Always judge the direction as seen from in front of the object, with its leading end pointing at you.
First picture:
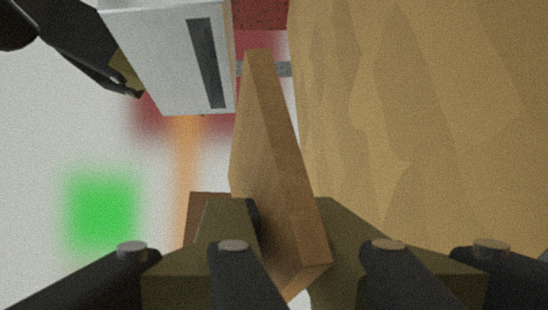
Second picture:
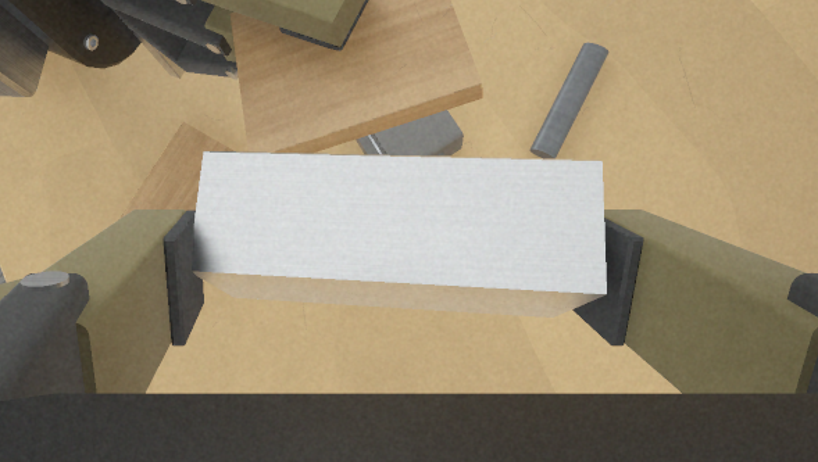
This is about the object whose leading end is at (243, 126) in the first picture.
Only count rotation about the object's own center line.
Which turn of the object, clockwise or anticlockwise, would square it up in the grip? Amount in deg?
clockwise, 3 degrees
